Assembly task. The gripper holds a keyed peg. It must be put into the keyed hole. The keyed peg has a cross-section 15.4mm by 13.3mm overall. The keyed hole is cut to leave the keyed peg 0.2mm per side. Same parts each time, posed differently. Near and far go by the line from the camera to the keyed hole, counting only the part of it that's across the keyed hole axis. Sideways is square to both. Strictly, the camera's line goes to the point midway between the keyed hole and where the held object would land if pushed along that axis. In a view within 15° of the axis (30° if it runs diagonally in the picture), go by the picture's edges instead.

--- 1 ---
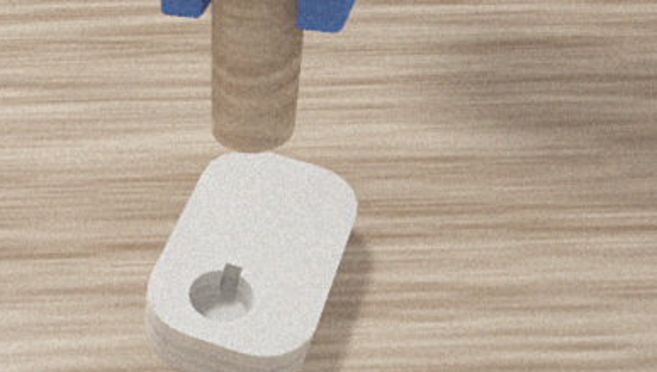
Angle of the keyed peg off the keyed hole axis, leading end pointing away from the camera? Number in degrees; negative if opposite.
-4
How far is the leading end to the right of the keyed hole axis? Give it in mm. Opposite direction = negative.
0
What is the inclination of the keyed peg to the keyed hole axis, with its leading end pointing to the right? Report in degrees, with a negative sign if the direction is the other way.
7

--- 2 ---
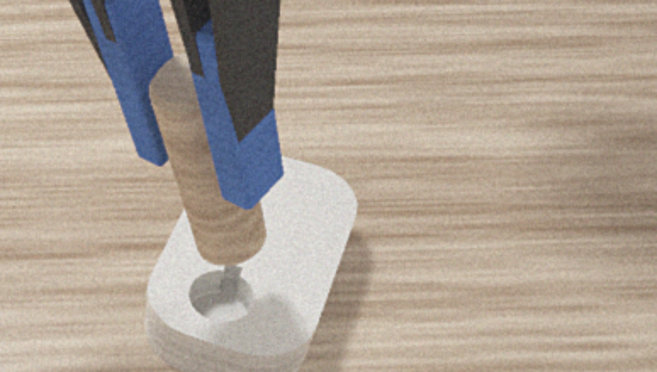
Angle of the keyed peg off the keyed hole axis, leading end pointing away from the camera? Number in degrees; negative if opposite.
5
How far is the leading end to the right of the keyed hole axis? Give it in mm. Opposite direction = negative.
0
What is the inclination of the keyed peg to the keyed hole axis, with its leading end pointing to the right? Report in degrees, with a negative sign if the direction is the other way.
16

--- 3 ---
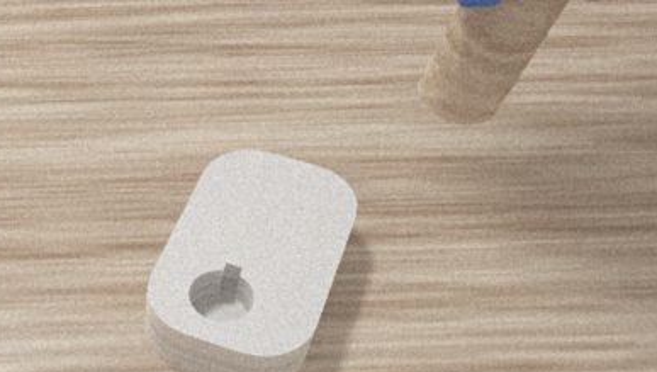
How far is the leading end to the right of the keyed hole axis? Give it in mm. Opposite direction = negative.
29
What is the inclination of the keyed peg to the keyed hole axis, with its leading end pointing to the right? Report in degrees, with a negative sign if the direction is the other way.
-6

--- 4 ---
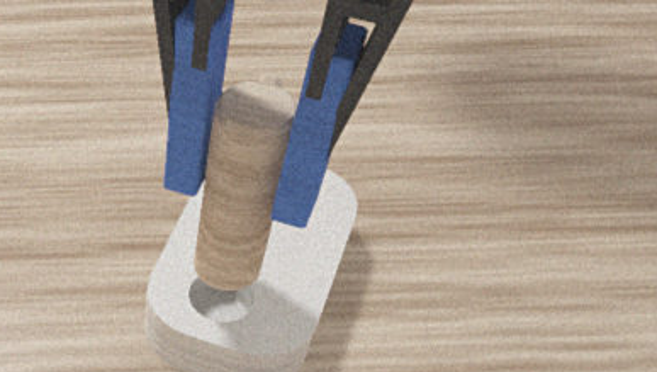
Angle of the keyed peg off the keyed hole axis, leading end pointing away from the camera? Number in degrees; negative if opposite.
0
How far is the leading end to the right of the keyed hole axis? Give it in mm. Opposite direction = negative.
0
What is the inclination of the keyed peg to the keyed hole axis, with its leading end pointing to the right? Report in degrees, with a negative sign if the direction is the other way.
0

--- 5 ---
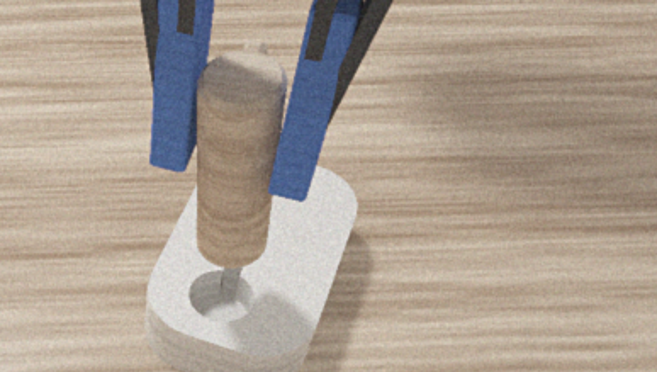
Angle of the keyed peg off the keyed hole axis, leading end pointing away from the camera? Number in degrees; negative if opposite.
4
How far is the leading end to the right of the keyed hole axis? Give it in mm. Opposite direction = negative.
0
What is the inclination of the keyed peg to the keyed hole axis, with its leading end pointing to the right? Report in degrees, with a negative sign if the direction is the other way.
4

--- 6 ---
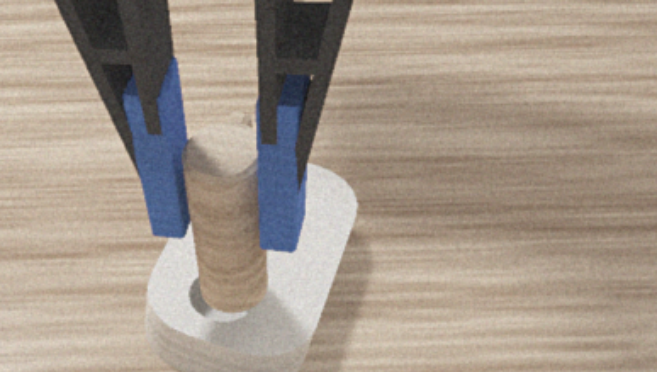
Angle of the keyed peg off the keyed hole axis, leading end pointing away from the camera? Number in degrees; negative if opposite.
6
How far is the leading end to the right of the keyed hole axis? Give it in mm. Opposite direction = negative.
2
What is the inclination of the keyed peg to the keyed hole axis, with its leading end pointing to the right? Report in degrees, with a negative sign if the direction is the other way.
9
